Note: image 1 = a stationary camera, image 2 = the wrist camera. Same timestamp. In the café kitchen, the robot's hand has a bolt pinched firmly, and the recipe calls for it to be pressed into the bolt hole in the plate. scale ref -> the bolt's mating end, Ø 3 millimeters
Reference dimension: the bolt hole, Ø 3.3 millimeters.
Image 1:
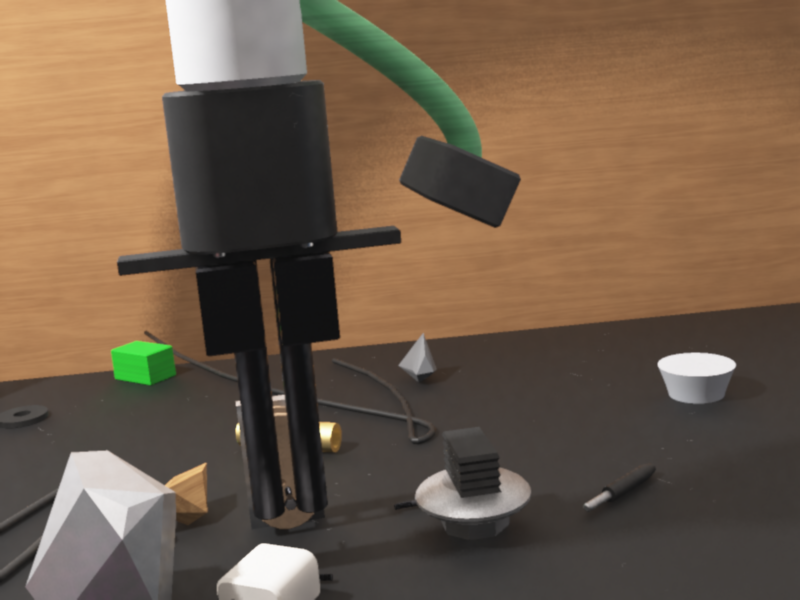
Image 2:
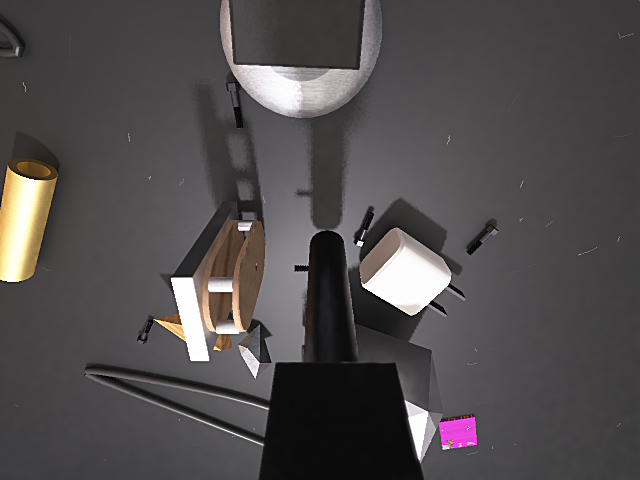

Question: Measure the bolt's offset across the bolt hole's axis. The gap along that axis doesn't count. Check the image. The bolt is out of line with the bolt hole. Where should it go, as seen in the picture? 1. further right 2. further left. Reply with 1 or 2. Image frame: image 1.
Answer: 2
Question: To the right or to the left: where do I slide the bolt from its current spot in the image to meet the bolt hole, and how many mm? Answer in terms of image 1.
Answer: To the left, 1.9 mm
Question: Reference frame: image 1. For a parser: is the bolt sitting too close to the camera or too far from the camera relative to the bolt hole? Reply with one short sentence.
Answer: It is too close to the camera.
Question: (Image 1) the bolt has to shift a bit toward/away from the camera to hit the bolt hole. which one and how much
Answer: away, 3.0 mm
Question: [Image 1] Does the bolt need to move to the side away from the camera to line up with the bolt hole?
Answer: Yes
